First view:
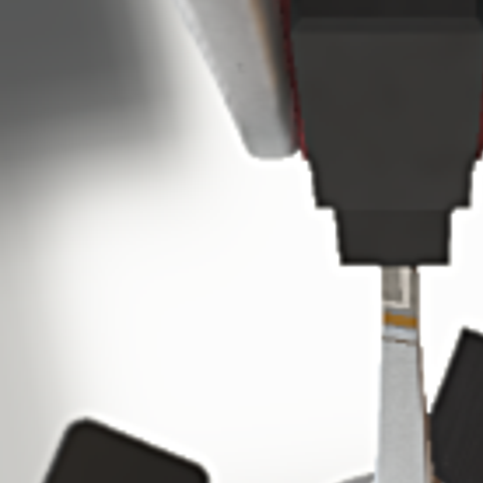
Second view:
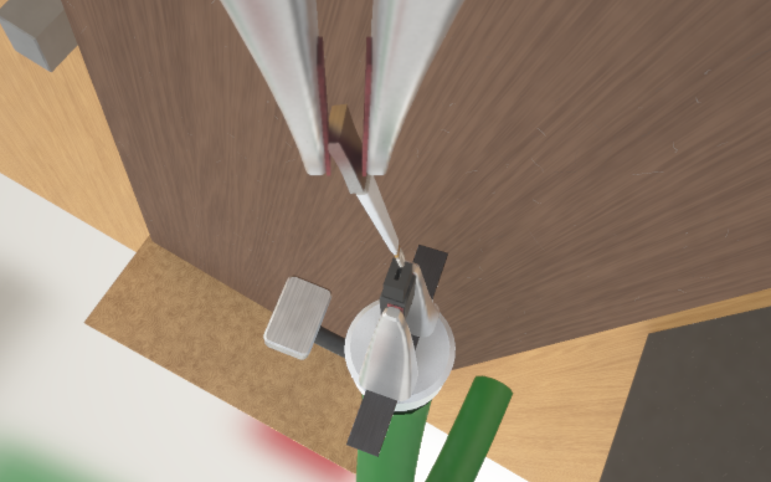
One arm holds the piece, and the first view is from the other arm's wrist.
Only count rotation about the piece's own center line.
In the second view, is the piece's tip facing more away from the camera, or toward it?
Away

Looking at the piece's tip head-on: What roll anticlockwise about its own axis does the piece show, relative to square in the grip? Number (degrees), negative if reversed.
10

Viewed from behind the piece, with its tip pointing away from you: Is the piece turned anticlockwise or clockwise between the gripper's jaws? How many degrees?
Clockwise, 10 deg

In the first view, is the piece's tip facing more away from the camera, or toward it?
Toward
